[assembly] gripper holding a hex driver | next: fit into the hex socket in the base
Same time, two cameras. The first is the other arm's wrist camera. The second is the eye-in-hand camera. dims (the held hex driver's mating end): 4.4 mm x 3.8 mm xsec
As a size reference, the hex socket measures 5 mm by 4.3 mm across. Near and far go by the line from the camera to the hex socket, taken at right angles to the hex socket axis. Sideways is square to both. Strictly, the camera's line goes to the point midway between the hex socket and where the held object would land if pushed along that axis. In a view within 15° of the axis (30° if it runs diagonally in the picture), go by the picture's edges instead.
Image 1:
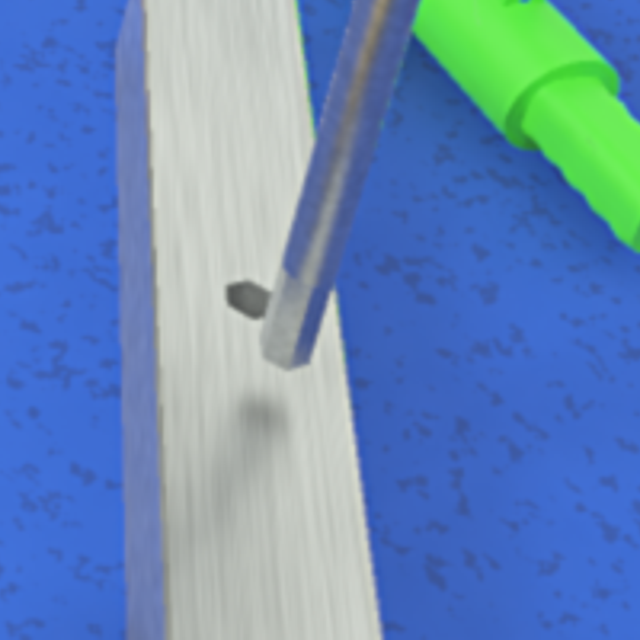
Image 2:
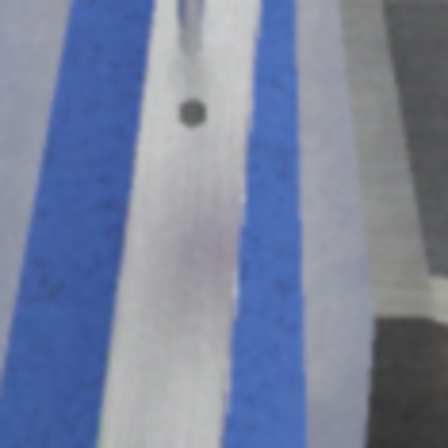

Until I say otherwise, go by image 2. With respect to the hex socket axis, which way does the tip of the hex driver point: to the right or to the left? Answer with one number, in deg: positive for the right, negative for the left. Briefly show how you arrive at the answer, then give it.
Tip at (190, 43)
10 mm back along its center line: (191, 13)
If it were straight, that would be at (188, 13)
The difference has a component of 2.7 px to the right
At about 6.79 px/mm, that's 2.7 / 6.79 = 0.4 mm
Its tail end leans asin(0.4 / 10) = 2° that way, so its tip points to the left
Final answer: -2

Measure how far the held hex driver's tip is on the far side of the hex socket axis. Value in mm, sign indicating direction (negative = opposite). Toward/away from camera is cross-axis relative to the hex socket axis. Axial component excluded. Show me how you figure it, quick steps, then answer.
Image 2: tip at (190, 43), hex socket at (192, 112)
Image 1: tip at (283, 353), hex socket at (251, 299)
Let g be the gap along the axis, d the offset away from image 2's camera, and s the offset to the right in image 2
s ≈ 0.3 mm
In image 2 it looks 10.0 mm out along the axis: 0.38 g + 0.93 d = 10.0
In image 1 it looks -3.2 mm out along the axis: 0.75 g - 0.6 d - 0.28 s = -3.2
Solving: g = 3.4 mm, d = 9.4 mm
Final answer: +9.4
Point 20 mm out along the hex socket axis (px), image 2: (188, 55)
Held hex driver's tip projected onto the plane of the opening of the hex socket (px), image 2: (190, 52)
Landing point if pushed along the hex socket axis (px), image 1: (273, 382)
